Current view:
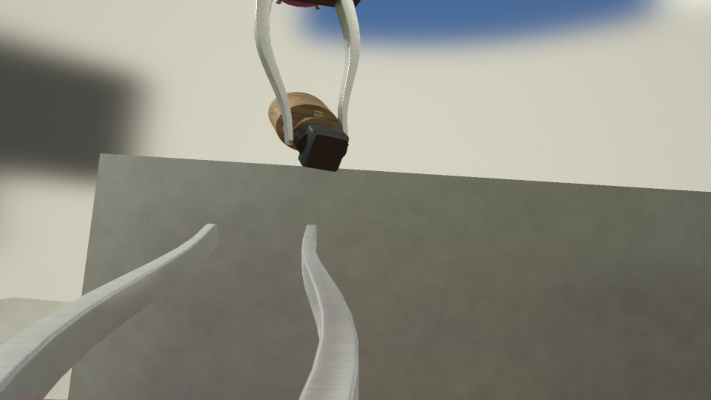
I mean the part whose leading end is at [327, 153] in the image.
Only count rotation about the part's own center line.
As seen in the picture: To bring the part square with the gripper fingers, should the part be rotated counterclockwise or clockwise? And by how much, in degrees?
12° counterclockwise
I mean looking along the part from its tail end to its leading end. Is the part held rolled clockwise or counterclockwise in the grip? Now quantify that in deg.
12° counterclockwise
